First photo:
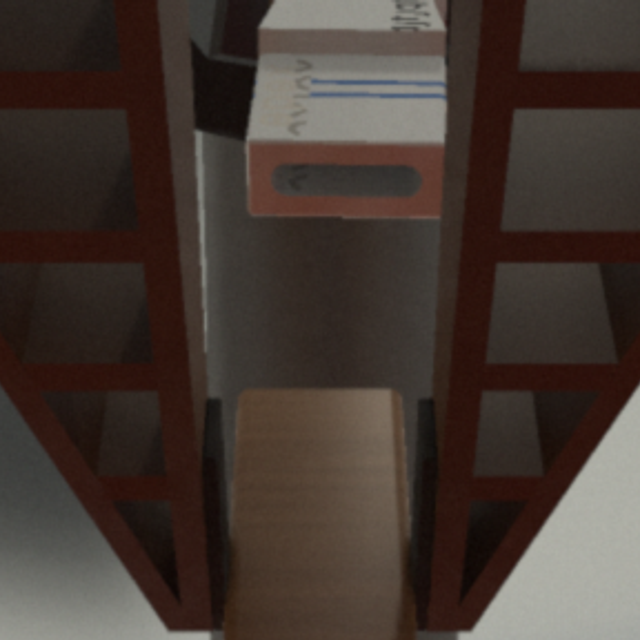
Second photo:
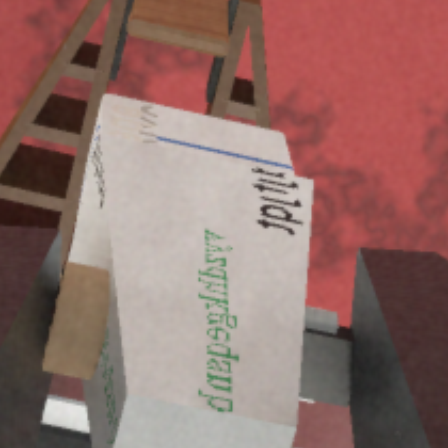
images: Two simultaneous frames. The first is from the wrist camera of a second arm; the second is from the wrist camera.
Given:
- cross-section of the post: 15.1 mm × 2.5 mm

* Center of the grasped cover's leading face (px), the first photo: [346, 180]
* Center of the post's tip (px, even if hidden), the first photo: [320, 396]
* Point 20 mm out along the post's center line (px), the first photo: [320, 282]
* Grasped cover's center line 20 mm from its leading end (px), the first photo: [351, 98]
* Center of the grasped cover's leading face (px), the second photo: [186, 147]
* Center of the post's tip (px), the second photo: [177, 39]
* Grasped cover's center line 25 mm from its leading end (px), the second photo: [189, 240]
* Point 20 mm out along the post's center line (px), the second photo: [172, 79]
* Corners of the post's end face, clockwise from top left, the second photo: [132, 24], [224, 46], [222, 54], [130, 32]
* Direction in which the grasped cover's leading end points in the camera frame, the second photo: [-0.05, -0.22, 0.97]
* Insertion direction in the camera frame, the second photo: [-0.01, -0.21, 0.98]
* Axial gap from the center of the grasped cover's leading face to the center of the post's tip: 36.6 mm
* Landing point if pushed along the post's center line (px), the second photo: [192, 60]
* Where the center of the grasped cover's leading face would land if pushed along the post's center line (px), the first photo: [350, 372]

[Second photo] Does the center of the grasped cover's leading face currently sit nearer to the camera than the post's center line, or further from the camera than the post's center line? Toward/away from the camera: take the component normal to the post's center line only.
Further

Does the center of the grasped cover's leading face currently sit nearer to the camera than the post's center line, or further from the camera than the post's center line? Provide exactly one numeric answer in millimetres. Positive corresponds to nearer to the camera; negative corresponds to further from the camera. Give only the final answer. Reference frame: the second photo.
-3.0

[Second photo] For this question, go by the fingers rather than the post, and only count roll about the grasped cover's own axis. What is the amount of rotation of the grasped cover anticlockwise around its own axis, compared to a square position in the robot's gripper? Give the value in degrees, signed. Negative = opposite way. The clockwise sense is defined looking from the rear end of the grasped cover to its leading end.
-11

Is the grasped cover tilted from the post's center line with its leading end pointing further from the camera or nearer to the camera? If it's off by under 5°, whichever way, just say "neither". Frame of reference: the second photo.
neither

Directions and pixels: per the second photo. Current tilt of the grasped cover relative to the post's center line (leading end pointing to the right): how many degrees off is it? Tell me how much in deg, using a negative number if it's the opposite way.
-2

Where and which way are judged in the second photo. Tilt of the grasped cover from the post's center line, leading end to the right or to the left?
Left

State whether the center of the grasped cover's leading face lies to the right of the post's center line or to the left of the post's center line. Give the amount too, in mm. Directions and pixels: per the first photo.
Right, 2.9 mm

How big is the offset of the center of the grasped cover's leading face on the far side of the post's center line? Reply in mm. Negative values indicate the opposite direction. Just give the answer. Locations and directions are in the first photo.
-2.5

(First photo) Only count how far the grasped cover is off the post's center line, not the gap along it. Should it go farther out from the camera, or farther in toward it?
Farther out from the camera, 2.5 mm.

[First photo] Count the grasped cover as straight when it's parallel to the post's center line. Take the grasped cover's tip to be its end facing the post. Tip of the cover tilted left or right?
Left
